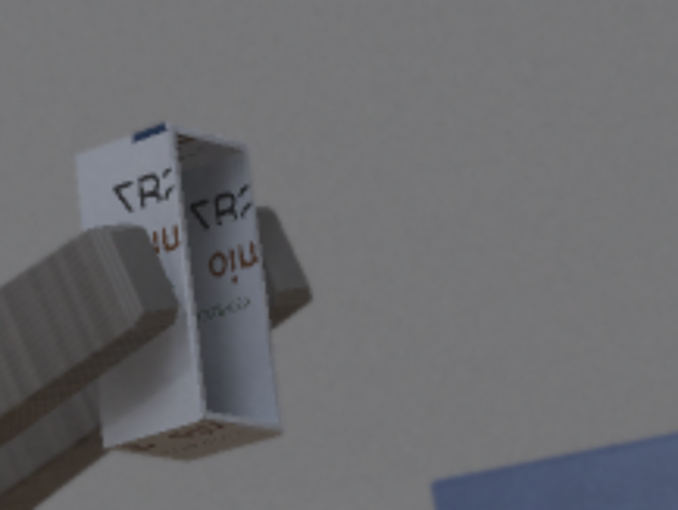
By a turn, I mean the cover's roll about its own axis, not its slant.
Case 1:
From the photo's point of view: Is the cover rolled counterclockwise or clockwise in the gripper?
Clockwise

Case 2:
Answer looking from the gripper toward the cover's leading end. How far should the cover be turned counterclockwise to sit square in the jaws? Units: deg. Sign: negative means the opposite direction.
-13

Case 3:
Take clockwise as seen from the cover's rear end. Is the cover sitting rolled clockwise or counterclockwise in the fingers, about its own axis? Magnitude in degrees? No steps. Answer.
Counterclockwise, 13°
